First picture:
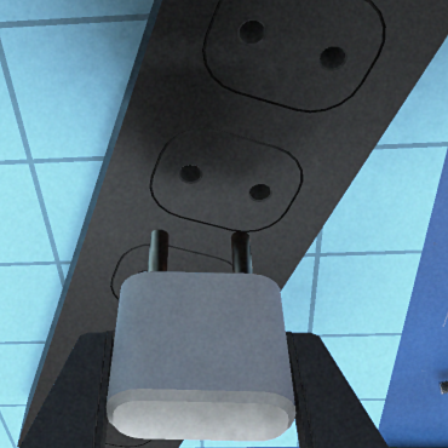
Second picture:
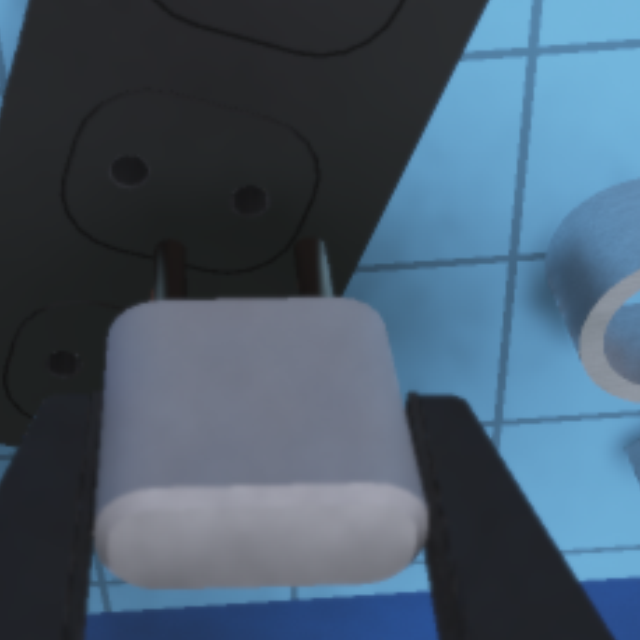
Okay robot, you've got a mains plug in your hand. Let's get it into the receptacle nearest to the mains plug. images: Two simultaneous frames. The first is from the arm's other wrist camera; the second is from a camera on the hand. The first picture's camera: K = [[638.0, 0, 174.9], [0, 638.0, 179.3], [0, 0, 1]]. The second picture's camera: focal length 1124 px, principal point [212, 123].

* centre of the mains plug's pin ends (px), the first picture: [199, 235]
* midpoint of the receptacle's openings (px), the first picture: [225, 183]
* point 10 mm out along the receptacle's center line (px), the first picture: [227, 210]
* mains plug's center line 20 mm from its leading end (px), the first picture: [200, 301]
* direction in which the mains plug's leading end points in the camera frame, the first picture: [0.03, -0.63, 0.77]
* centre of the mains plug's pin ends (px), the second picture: [239, 248]
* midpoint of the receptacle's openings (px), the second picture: [190, 186]
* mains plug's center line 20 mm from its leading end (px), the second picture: [247, 352]
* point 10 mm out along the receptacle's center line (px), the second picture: [190, 228]
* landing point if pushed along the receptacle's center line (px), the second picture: [234, 176]
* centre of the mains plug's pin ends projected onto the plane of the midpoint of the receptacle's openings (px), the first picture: [199, 188]

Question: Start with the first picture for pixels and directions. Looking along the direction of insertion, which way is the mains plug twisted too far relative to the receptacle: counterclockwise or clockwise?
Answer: counterclockwise

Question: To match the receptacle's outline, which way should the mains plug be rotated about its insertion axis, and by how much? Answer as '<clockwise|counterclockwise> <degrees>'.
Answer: clockwise 18

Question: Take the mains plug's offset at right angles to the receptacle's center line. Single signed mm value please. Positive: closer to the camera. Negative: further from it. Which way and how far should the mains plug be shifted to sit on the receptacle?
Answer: 1.5

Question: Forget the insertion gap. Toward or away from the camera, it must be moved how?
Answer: Toward the camera
